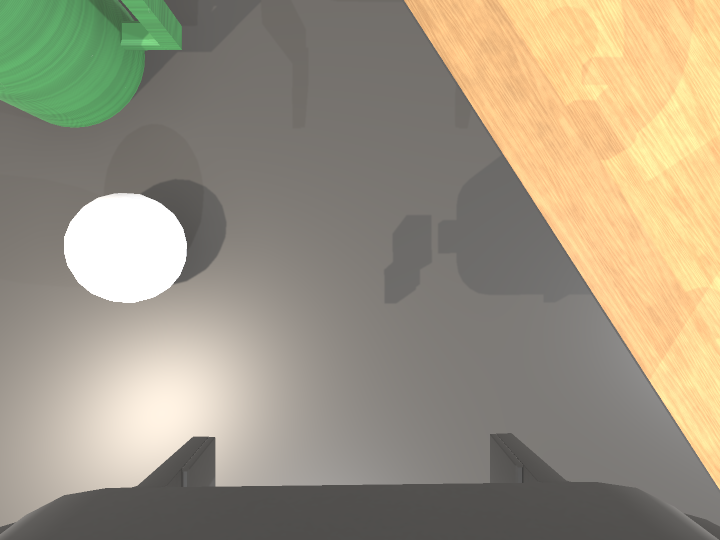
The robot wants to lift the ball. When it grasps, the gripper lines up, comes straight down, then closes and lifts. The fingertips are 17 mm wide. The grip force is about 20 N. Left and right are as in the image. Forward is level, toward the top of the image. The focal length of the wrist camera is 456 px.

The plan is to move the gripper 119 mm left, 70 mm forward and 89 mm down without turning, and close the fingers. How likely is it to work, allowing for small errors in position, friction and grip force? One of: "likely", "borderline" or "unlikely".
borderline

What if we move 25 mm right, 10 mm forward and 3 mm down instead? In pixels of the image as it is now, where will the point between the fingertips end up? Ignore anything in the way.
(442, 424)

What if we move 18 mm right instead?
(420, 466)

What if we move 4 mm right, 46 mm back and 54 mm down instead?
(363, 523)

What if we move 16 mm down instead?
(353, 444)

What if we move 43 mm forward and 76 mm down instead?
(353, 294)

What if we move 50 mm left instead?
(169, 467)
